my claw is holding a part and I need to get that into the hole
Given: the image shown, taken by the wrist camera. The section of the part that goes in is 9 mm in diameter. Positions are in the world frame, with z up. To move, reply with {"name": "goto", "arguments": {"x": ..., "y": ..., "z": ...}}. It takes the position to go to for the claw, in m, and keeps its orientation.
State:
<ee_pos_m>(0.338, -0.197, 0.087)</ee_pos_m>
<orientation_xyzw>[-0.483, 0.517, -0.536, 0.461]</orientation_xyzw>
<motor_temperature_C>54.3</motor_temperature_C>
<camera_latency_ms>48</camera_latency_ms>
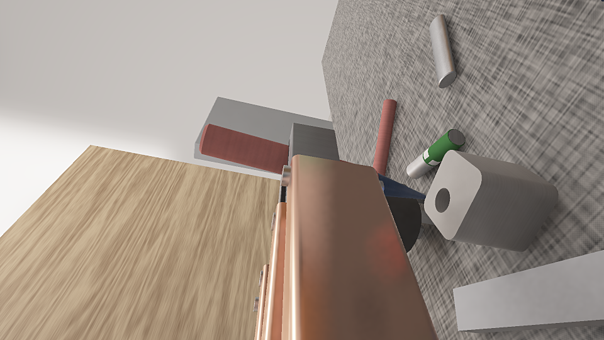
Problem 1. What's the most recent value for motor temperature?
54.3 C
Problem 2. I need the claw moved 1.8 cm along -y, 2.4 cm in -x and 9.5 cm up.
{"name": "goto", "arguments": {"x": 0.314, "y": -0.215, "z": 0.182}}
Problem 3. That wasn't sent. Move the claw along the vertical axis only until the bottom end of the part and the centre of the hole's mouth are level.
{"name": "goto", "arguments": {"x": 0.338, "y": -0.197, "z": 0.079}}
